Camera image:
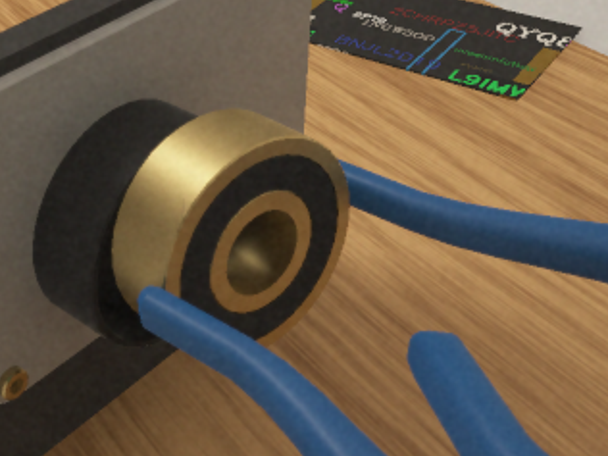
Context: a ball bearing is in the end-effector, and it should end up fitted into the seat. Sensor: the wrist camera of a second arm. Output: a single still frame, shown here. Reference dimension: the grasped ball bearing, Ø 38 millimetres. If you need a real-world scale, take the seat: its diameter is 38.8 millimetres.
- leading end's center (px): (207,219)
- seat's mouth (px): (178,240)
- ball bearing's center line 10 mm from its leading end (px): (248,244)
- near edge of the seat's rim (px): (119,210)
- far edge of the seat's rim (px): (228,265)
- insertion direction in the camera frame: [-0.69, -0.37, 0.62]
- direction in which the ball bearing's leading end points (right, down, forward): [-0.55, -0.36, 0.75]
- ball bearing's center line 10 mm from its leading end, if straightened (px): (256,244)
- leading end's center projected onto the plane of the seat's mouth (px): (177,203)
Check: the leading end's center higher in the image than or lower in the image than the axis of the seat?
higher
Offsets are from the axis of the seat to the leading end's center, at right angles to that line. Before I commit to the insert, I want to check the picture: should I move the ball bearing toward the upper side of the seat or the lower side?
Move it toward the lower side in the picture.
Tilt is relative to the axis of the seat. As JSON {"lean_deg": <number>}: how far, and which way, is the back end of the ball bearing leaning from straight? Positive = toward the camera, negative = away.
{"lean_deg": 10}
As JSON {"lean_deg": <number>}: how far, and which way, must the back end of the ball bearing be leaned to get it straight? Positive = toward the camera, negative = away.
{"lean_deg": -10}
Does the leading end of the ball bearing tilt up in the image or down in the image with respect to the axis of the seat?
up
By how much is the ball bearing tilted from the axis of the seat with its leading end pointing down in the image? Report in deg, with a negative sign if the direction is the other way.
-3
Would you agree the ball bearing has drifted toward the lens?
Yes
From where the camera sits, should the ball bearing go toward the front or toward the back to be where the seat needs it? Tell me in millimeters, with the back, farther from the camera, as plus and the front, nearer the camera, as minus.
+5.7 mm
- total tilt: 11°
